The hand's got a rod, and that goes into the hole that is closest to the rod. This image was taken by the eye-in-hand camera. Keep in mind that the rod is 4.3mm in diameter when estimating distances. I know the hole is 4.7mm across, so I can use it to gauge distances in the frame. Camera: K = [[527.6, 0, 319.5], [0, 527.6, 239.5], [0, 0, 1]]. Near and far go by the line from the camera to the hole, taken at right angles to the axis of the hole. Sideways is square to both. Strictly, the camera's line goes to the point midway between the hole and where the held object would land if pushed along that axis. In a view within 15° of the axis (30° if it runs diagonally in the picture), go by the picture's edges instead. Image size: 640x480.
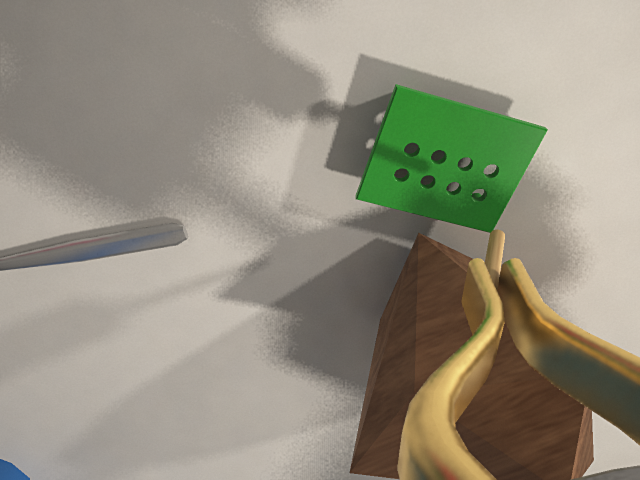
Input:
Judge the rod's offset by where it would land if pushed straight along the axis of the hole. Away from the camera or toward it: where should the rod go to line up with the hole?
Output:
Toward it
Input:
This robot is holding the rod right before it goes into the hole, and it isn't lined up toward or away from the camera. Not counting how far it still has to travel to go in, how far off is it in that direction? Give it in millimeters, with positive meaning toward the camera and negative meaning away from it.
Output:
-1.2 mm
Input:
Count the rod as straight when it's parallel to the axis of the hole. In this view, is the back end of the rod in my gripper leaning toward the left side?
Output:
Yes
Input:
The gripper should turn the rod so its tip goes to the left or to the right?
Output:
So the tip goes to the left.
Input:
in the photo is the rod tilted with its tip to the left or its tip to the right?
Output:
right
